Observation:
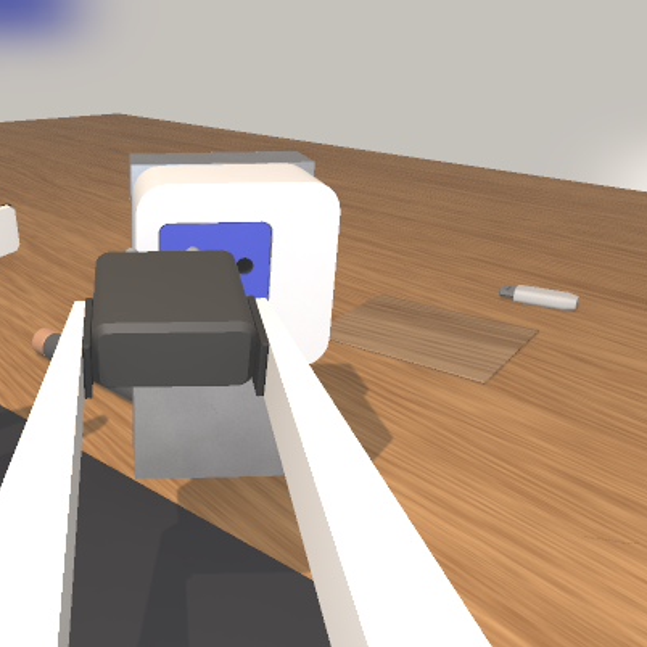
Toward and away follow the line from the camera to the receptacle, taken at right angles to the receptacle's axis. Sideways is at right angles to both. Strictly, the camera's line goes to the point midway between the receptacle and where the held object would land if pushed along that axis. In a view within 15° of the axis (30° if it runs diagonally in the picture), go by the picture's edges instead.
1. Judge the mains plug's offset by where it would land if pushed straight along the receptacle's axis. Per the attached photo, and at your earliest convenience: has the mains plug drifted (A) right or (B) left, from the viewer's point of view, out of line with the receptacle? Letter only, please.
B

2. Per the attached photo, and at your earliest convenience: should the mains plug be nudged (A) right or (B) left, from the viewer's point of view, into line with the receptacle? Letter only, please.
A

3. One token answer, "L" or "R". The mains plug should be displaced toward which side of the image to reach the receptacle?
R

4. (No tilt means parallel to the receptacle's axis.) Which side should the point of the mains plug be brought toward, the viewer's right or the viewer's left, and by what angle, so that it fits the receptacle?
The viewer's left, 4.3°

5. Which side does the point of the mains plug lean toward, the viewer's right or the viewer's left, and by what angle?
The viewer's right, 4.3°

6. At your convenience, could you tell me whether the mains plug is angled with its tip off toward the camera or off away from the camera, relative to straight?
Toward

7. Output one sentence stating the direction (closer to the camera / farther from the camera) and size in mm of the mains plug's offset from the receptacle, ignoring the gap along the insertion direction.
The mains plug is 11 mm closer to the camera.
